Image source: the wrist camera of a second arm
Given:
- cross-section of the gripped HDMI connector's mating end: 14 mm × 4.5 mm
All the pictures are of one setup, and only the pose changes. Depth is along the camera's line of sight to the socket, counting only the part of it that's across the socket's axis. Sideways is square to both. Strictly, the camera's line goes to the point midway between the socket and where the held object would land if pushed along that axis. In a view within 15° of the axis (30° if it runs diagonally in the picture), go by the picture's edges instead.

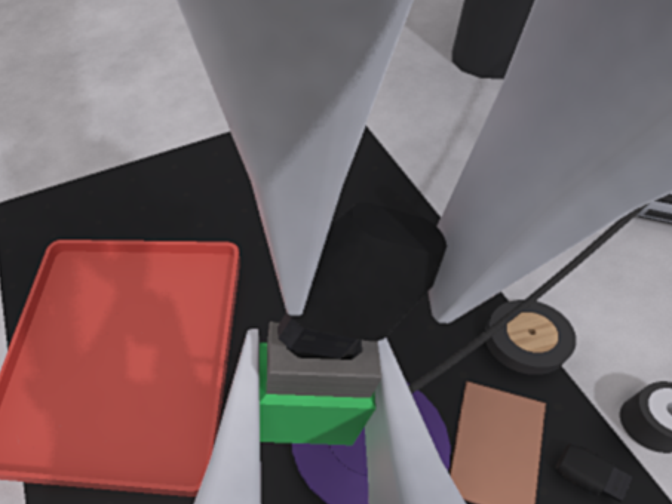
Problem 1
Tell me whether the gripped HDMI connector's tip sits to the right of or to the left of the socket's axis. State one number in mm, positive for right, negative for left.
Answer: -2.1

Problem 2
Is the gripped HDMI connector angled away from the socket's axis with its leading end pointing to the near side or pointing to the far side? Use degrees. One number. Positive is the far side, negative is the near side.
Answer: -13

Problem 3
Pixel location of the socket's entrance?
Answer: [324, 347]

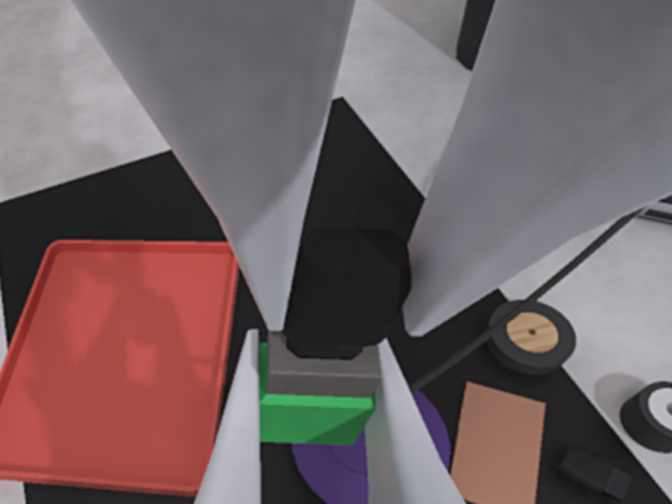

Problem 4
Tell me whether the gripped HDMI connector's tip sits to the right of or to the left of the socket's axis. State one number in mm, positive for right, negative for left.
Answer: 0.0

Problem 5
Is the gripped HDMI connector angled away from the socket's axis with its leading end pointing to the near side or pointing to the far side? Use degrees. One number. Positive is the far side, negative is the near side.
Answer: 0

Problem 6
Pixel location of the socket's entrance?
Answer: [324, 347]
